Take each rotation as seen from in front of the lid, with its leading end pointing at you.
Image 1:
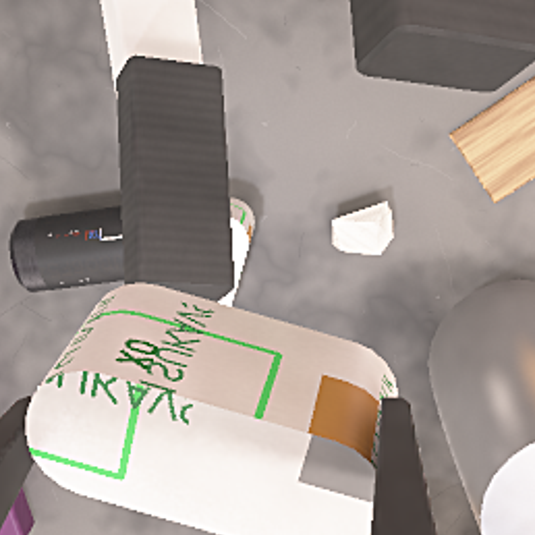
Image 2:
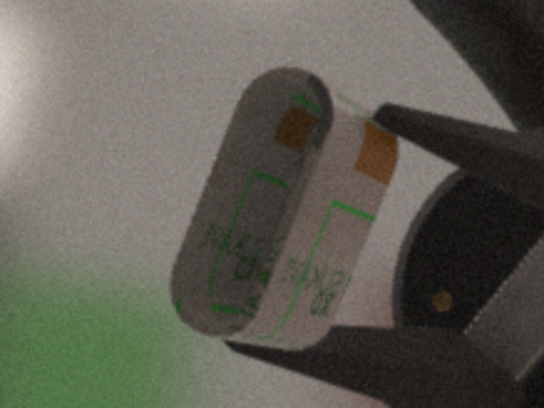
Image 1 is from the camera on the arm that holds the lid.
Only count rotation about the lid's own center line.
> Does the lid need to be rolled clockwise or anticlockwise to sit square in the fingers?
Clockwise
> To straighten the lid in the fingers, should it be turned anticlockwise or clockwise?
Clockwise
